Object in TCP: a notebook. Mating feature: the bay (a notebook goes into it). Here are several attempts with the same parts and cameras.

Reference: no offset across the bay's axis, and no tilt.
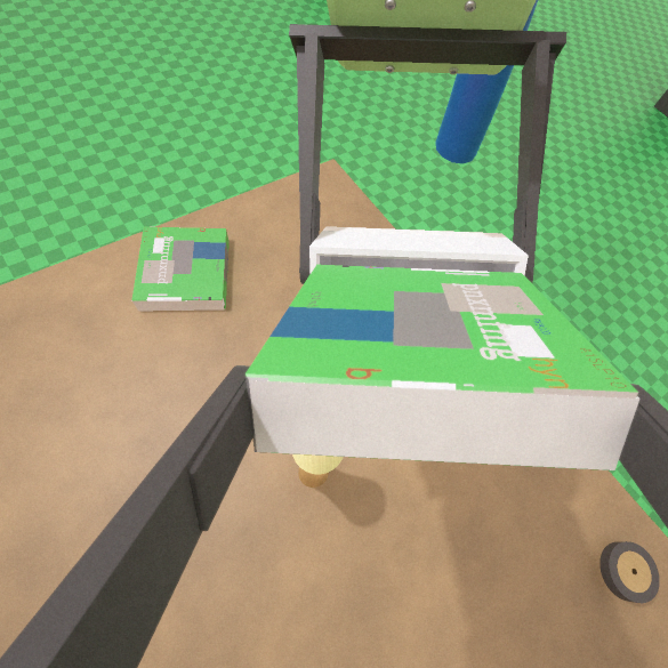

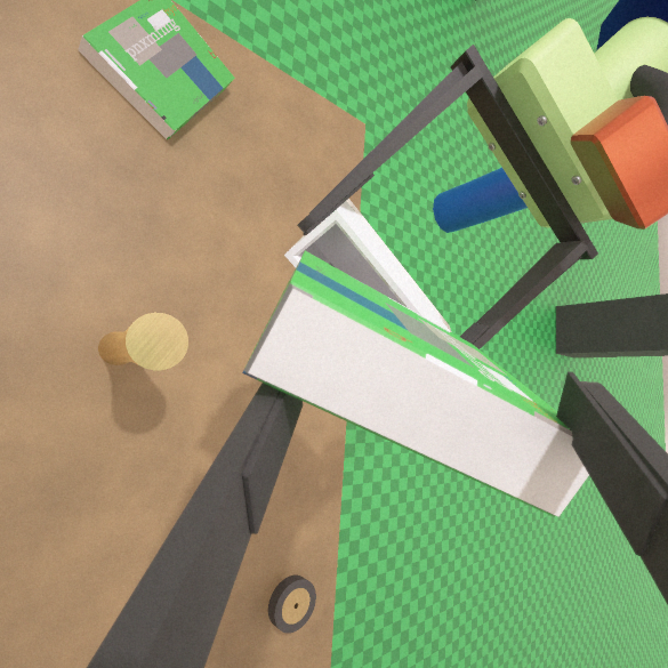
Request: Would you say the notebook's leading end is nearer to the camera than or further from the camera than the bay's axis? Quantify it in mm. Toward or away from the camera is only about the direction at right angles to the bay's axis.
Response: 2.3 mm nearer
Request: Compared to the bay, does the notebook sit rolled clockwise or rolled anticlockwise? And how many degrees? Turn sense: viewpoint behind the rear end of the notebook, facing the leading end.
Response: 21° anticlockwise
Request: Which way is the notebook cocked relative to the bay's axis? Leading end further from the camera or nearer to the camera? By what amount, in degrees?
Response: 10° further
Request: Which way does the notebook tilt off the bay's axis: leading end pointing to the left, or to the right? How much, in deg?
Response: 9° left
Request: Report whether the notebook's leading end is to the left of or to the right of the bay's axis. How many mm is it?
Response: 2.1 mm right
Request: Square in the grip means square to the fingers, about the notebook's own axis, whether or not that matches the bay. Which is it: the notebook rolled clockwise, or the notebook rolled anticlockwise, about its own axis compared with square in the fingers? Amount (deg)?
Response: 28° clockwise

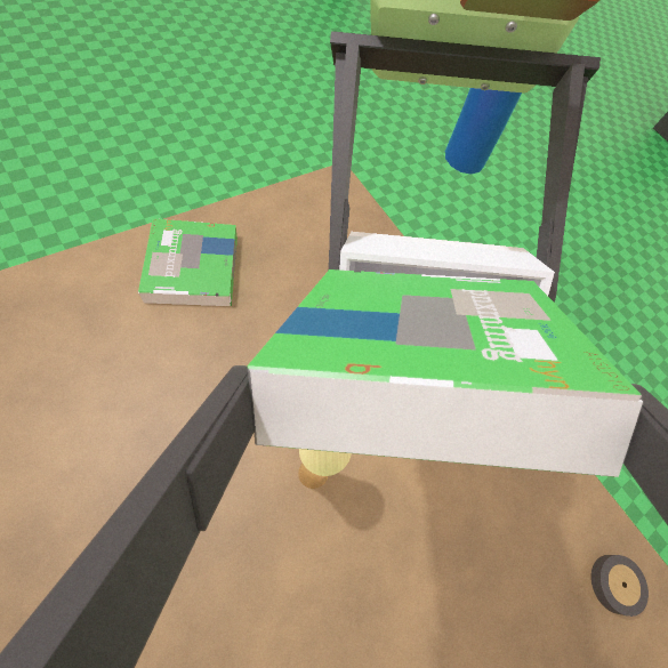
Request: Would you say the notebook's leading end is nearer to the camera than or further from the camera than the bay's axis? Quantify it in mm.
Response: 4.4 mm nearer
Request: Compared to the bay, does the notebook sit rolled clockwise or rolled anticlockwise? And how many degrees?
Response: 3° anticlockwise
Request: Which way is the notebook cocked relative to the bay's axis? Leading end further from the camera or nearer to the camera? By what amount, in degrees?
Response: 2° further
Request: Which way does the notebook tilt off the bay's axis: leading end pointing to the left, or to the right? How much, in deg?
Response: 3° right
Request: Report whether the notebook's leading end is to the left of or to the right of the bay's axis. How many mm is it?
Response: 6.8 mm left
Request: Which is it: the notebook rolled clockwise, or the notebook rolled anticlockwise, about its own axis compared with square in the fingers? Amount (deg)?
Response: 0°

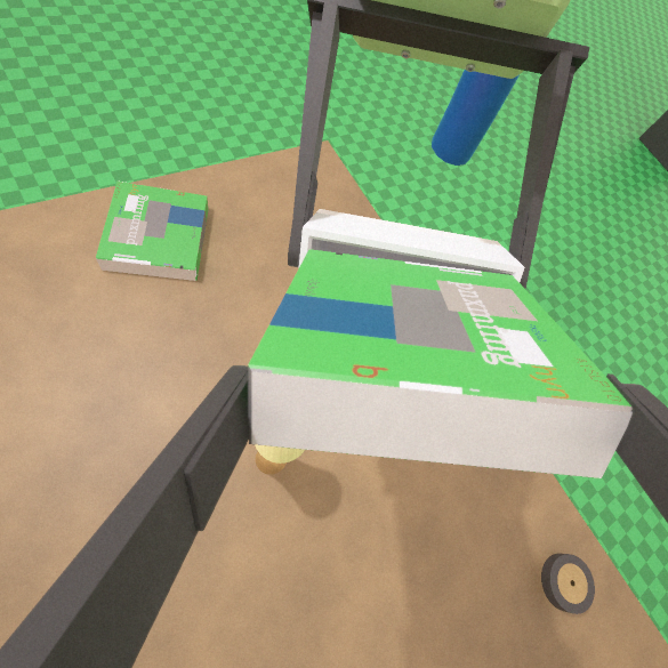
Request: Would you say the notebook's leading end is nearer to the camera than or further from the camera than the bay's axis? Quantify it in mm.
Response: 0.1 mm further
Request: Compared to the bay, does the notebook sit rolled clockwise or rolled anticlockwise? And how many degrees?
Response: 2° anticlockwise
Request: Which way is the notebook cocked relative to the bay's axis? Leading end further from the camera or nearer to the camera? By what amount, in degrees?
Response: 1° nearer
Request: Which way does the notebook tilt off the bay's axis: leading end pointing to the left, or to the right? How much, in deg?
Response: 1° left
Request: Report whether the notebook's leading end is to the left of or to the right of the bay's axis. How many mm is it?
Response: 0.1 mm left
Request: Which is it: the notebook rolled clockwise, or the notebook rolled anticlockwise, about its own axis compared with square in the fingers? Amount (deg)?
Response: 6° clockwise

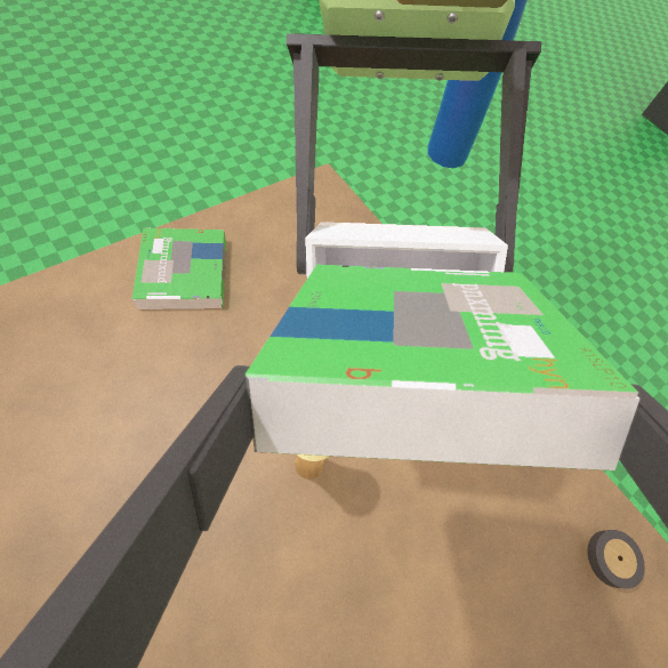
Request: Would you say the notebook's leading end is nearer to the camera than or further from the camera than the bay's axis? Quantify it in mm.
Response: 1.8 mm further
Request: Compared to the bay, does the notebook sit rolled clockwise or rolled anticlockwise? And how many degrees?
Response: 0°
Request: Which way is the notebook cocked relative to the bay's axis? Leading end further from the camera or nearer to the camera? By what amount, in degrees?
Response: 1° nearer
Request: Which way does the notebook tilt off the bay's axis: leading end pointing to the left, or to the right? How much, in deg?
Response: 1° right
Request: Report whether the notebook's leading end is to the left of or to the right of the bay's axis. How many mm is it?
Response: 4.2 mm right
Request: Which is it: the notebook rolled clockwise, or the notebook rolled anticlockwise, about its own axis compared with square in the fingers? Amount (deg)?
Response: 0°

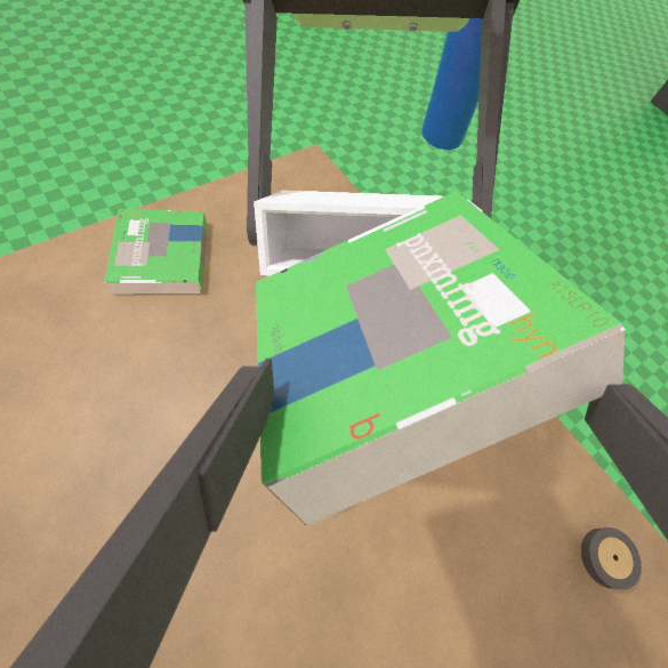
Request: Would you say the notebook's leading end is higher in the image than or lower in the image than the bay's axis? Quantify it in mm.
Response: 3.1 mm lower
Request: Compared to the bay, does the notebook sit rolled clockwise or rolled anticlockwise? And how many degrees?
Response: 23° anticlockwise
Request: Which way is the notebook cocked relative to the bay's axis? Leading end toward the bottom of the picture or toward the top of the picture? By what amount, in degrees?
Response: 12° up
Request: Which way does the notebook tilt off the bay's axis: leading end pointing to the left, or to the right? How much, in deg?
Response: 16° left
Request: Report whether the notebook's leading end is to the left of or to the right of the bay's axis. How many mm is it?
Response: 0.1 mm left
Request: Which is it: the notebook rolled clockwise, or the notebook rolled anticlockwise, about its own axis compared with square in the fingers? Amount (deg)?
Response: 21° anticlockwise

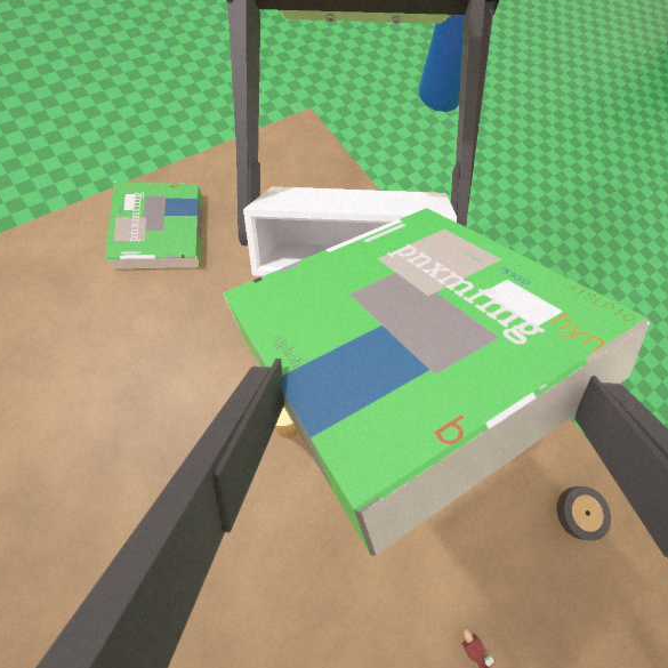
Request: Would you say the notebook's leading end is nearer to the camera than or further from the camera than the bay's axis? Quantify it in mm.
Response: 2.6 mm nearer
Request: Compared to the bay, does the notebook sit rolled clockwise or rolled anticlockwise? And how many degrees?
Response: 12° anticlockwise
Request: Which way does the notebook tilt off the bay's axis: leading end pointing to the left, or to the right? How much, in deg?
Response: 33° left
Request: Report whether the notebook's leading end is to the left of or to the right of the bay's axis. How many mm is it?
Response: 1.9 mm left
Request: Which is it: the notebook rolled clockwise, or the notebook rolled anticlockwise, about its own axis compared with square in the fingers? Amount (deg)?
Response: 11° anticlockwise
